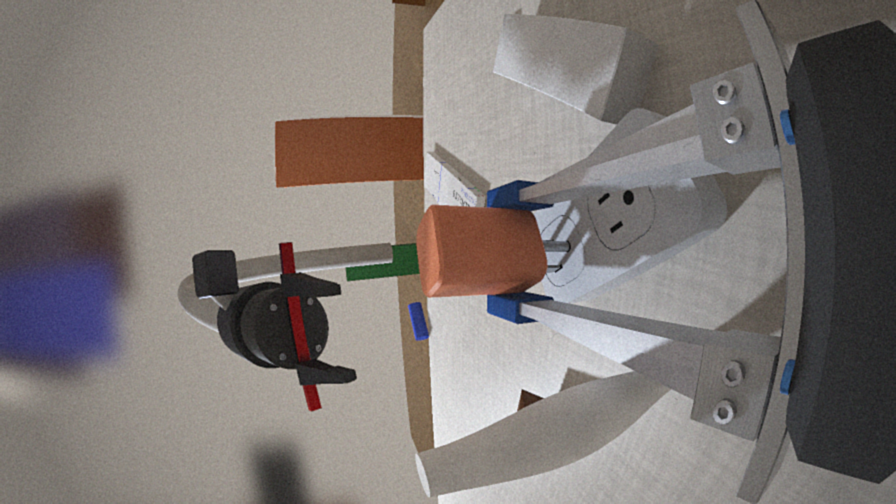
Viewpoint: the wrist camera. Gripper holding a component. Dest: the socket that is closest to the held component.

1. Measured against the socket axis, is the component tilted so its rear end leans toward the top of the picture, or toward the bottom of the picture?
up

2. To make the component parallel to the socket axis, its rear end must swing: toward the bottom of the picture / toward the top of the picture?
down

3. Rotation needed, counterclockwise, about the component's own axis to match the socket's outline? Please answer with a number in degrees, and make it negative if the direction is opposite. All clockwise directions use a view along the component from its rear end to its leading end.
0.0

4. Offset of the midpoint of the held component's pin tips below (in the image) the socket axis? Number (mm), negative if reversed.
0.0

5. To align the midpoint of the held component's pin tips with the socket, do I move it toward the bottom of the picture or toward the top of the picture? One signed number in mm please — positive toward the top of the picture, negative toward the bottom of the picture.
0.0

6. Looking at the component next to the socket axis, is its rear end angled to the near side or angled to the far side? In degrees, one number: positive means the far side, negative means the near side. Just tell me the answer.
-0.5
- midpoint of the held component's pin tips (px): (559, 251)
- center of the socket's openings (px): (560, 251)
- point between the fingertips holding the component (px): (504, 252)
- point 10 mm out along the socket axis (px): (543, 253)
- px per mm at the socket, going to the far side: 1.3
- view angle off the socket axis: 51.1°
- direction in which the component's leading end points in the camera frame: [0.94, 0.00, 0.35]
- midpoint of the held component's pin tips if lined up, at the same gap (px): (559, 251)
